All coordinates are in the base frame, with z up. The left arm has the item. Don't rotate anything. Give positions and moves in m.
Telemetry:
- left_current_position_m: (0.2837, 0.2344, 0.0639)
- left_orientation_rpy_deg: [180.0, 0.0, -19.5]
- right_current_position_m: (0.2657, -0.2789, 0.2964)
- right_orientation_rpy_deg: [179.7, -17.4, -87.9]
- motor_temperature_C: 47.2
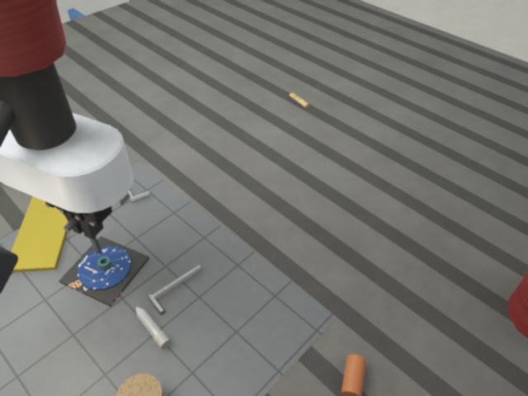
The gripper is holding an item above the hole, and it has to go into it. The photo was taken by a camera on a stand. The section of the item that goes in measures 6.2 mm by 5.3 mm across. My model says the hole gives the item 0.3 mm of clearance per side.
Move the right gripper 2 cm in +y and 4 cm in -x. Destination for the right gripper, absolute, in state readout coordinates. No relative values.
(0.2257, -0.2589, 0.2964)
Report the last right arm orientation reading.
[179.7, -17.4, -87.9]
